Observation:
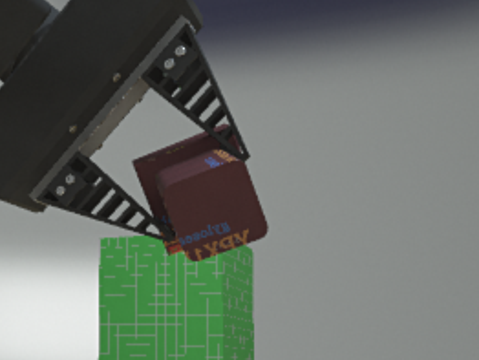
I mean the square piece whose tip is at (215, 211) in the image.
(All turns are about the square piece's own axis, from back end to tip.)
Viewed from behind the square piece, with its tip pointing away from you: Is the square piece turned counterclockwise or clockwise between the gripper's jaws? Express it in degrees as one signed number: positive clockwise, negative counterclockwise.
-27.5
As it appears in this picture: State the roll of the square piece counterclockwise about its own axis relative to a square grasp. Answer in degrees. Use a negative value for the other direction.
-27.5
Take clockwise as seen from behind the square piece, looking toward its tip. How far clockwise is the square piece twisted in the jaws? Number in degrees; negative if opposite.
-27.5
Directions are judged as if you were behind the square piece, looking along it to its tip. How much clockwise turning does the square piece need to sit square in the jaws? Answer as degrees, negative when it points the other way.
27.5
